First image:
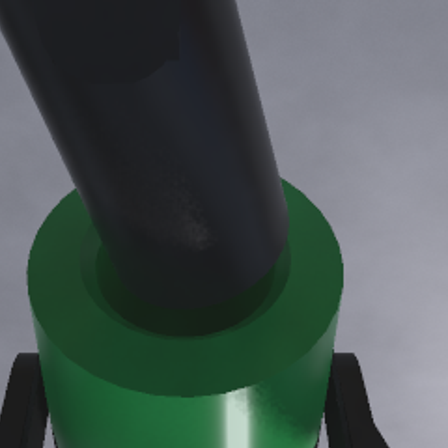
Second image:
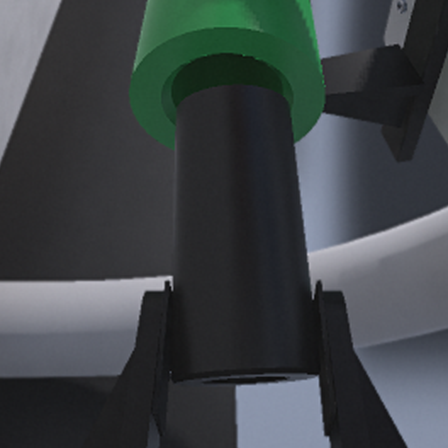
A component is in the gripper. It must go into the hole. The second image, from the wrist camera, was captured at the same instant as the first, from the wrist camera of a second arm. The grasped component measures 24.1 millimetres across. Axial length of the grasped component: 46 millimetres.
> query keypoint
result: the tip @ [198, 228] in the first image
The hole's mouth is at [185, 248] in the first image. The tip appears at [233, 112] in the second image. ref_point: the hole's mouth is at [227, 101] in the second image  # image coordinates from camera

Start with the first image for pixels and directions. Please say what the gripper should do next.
Tilt the component's rear end 14.6 deg to the right and 3.2 deg away from the viewer, pivoting on its tip. Move the component 1.9 mm to the left and 1.3 mm away from the viewer. Then push it straight in.
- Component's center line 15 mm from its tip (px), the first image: [168, 143]
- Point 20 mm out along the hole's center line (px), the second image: [225, 181]
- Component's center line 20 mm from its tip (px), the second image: [237, 210]
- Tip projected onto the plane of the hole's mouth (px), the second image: [233, 95]
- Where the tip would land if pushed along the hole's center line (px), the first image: [198, 255]
